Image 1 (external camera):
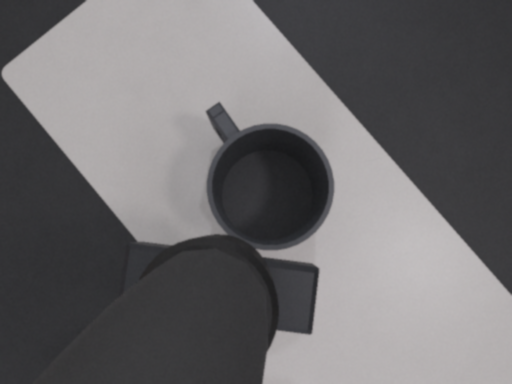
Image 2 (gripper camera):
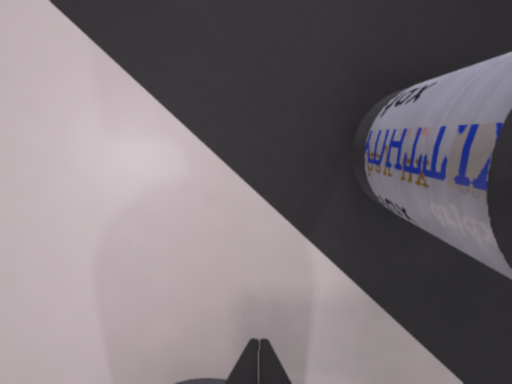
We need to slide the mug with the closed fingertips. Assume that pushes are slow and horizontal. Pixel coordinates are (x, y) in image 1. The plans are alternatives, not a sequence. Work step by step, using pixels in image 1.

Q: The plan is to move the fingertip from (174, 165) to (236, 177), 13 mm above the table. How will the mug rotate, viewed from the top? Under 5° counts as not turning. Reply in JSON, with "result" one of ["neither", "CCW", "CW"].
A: Center of mass: (263, 185)
Looking along the push, its line passes 4 mm left of the center of mass.
That leaves almost no lever to turn it.
Answer: {"result": "neither"}

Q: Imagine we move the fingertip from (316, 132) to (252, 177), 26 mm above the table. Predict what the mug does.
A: Center of mass: (263, 185)
Looking along the push, its line passes 12 mm right of the center of mass.
Pushing on the right turns it counterclockwise.
Answer: It slides, and turns counterclockwise by about 40° (seen from above).
